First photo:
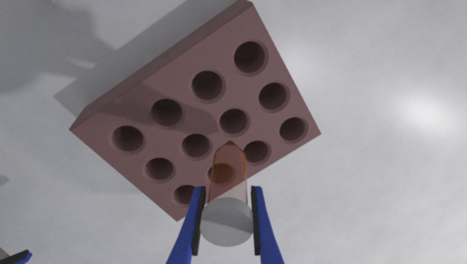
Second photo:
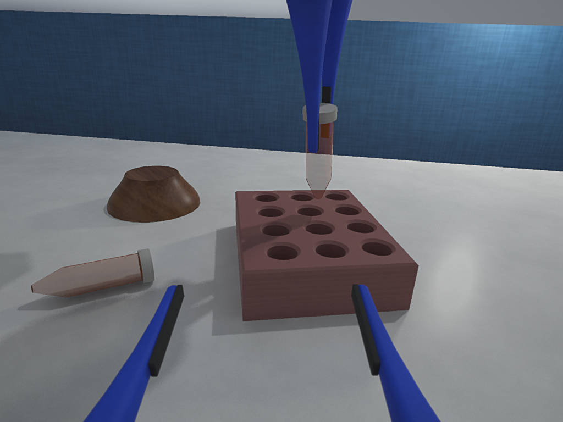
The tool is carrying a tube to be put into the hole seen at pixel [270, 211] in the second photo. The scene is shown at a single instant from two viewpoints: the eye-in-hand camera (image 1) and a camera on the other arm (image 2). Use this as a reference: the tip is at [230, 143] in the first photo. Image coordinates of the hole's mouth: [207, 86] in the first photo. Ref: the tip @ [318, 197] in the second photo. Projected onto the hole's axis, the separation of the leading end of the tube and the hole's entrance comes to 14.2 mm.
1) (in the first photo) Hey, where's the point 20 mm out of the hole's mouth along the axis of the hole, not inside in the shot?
[210, 98]
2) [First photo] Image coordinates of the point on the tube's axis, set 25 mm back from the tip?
[229, 165]
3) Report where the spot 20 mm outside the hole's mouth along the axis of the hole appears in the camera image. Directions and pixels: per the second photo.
[271, 187]
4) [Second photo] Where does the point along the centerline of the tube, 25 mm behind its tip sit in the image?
[318, 169]
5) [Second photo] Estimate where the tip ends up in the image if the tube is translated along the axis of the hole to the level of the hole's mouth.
[316, 214]
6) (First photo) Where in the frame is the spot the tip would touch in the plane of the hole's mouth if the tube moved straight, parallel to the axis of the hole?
[227, 133]
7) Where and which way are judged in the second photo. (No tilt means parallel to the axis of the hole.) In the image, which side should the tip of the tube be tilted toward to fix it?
Left
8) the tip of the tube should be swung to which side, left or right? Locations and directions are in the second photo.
left
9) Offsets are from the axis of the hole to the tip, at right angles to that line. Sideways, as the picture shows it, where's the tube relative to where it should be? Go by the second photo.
Too far right
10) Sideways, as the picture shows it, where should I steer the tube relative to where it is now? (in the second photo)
Further left
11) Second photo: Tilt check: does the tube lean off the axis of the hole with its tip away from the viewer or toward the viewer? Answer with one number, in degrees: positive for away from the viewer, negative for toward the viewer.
10
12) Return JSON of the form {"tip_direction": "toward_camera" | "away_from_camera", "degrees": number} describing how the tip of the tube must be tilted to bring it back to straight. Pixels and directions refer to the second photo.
{"tip_direction": "toward_camera", "degrees": 10}
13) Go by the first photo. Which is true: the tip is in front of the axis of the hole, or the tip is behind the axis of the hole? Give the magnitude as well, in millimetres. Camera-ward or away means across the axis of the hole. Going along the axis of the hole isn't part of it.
37.4 mm behind
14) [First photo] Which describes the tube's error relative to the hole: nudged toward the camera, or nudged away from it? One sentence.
It's nudged away from the camera.
